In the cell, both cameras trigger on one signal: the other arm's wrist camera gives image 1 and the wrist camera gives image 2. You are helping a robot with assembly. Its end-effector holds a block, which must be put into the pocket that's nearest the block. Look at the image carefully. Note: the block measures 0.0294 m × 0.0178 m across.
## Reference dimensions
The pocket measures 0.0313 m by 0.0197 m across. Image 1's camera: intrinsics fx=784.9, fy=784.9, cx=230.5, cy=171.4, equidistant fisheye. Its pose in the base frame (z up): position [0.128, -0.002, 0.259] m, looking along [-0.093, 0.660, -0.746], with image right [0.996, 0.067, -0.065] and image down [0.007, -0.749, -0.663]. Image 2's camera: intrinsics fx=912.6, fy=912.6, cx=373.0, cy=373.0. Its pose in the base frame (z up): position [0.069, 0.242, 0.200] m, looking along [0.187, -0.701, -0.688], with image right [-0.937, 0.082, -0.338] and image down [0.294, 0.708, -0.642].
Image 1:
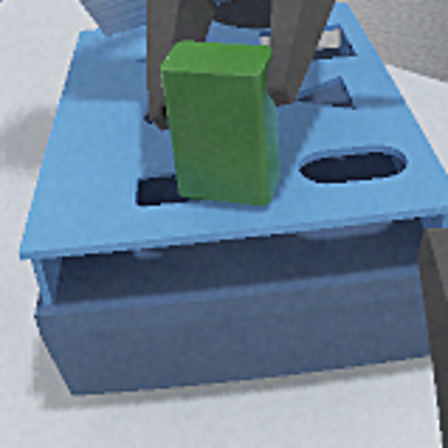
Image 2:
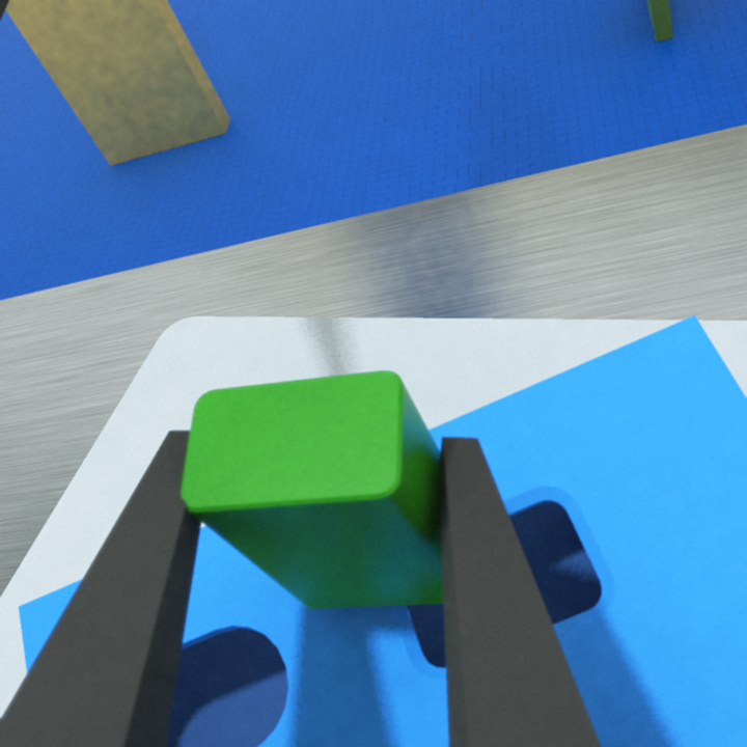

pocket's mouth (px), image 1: (182, 182)
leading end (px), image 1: (229, 185)
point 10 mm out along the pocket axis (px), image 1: (179, 156)
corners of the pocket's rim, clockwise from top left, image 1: (136, 172), (228, 161), (232, 193), (134, 204)
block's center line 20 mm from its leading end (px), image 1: (224, 131)
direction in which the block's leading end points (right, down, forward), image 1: [0.08, 0.80, 0.59]
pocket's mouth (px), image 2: (494, 579)
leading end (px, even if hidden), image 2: (386, 554)
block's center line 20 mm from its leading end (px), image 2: (349, 510)
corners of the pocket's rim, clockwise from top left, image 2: (388, 561), (558, 490), (609, 599), (427, 673)
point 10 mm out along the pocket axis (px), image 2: (485, 565)
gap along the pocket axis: 3 mm
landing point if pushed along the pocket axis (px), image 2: (390, 559)
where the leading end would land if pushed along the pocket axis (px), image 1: (230, 194)

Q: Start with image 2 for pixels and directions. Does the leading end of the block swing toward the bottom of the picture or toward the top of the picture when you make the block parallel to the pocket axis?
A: up

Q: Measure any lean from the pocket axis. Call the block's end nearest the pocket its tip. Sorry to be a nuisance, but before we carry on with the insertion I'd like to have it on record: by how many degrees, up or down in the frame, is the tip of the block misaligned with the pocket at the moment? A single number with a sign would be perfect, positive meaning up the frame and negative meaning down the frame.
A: -4.2°

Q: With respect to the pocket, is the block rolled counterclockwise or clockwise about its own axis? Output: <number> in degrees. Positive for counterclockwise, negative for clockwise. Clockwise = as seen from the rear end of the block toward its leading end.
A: -20.2

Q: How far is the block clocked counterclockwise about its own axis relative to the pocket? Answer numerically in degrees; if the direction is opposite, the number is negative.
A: -20.2

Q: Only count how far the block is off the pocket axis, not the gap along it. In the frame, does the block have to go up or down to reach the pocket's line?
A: It has to go down in the frame.

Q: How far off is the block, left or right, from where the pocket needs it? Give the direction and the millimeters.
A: 18 mm left

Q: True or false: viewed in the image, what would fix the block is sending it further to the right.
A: True

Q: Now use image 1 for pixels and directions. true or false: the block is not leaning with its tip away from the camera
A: false

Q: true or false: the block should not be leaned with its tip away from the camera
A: true
